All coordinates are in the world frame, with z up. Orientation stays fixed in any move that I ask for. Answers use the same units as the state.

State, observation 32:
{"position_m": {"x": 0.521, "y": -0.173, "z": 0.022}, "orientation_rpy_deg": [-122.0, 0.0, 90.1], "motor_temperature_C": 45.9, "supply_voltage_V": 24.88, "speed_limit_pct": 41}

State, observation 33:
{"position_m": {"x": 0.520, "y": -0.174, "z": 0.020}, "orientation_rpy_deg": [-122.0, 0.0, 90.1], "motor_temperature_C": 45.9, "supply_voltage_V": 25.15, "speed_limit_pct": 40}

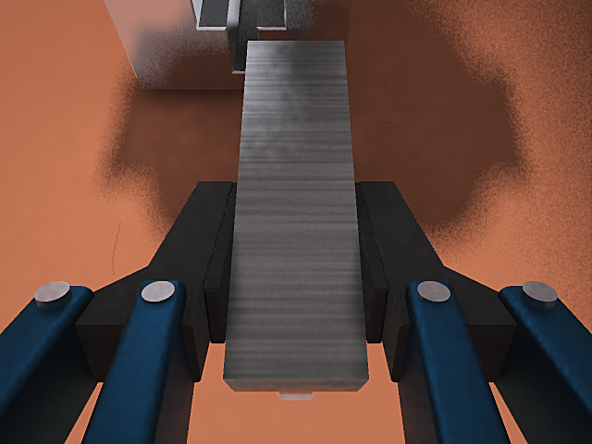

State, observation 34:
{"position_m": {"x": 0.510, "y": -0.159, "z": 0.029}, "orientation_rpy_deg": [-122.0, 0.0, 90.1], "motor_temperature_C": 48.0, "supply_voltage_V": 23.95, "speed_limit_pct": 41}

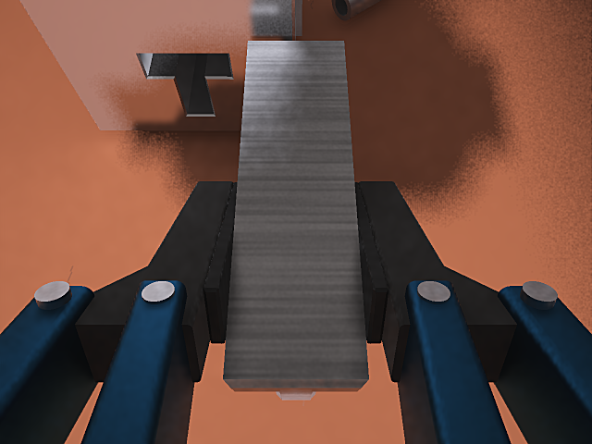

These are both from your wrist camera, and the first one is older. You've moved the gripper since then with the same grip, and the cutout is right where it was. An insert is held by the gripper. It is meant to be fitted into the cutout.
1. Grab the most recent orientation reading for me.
[-122.0, 0.0, 90.1]
